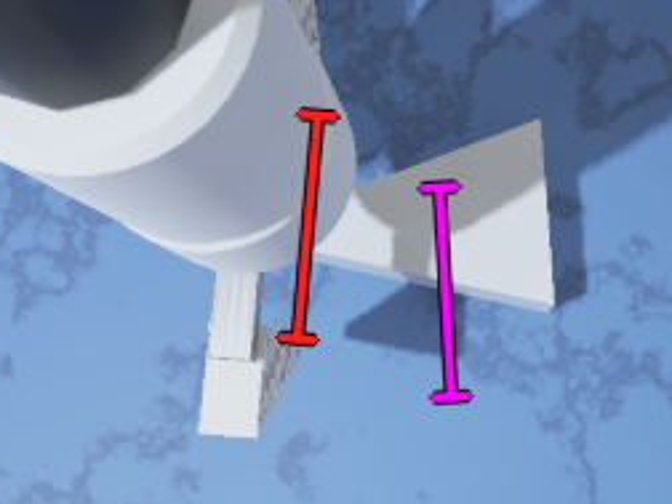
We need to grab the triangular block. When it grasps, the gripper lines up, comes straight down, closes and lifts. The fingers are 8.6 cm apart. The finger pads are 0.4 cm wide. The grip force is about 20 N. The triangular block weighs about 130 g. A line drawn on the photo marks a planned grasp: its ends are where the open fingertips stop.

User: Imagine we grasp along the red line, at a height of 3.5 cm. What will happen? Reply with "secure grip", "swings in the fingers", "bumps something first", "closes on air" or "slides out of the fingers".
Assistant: closes on air
